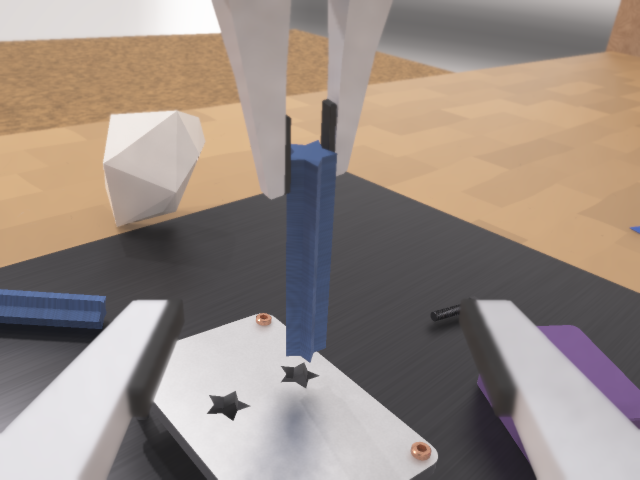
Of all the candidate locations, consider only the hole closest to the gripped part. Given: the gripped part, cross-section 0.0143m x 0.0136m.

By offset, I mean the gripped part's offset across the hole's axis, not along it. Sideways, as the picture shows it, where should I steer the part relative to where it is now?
Further left
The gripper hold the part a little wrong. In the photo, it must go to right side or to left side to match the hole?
Left side
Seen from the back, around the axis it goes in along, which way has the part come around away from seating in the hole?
Clockwise
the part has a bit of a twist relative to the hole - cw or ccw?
cw
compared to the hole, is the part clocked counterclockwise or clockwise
clockwise
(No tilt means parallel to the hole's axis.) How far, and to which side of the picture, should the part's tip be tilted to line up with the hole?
3.6° to the left
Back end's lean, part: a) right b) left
b
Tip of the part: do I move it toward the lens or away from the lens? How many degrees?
Toward the lens, 11.8°
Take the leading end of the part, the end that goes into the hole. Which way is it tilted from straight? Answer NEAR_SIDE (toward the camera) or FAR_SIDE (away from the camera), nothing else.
FAR_SIDE
